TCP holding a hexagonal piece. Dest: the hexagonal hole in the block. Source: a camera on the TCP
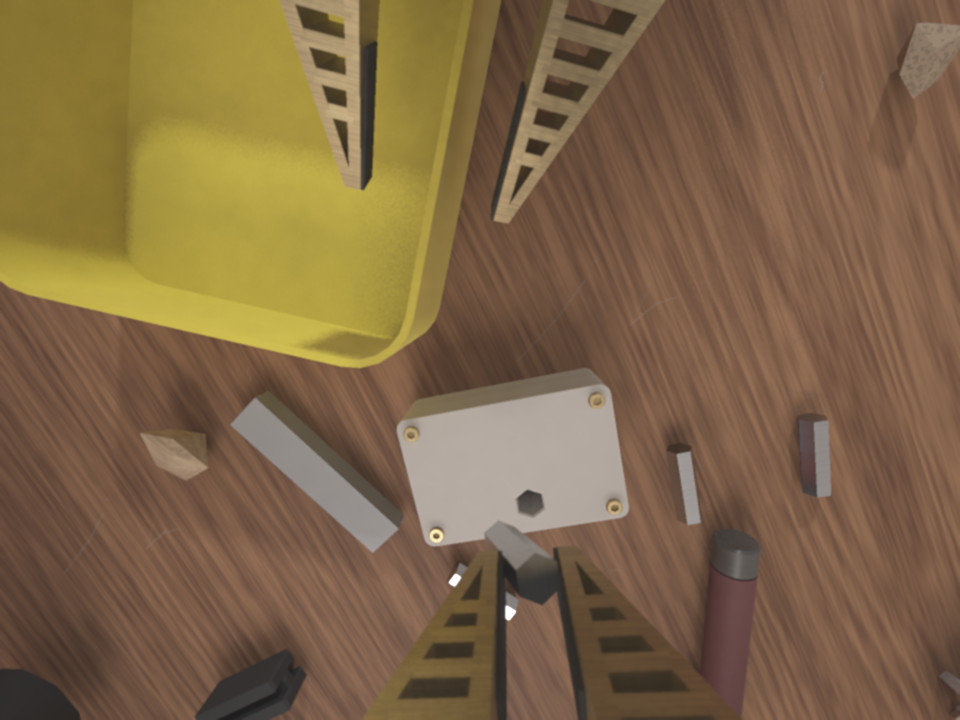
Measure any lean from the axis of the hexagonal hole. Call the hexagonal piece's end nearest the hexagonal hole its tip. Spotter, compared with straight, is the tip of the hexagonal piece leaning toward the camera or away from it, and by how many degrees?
Away from the camera, 20°
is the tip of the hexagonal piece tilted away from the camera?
yes
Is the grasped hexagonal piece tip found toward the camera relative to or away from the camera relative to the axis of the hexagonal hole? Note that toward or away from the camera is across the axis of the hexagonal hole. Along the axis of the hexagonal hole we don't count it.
Toward
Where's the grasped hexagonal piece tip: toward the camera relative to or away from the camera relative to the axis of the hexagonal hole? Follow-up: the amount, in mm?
Toward, 10.5 mm
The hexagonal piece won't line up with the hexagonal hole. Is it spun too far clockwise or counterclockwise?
It's spun 6° too far clockwise.
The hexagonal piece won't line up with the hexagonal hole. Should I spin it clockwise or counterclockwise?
Spin it 6° counterclockwise.
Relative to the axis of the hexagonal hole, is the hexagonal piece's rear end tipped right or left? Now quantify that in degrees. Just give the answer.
Right, 16°
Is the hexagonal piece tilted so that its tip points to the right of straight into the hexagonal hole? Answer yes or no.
no
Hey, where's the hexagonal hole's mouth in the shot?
(530,503)
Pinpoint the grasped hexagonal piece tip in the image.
(500,539)
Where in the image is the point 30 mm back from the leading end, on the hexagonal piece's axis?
(534,574)
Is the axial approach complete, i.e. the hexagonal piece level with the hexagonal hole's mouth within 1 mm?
No
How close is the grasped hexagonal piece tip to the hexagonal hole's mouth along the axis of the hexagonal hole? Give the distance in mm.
37.2 mm
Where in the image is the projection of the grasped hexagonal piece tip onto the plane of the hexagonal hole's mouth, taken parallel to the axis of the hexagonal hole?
(501,479)
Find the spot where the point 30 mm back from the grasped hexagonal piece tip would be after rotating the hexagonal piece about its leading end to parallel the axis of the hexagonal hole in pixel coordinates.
(499,622)
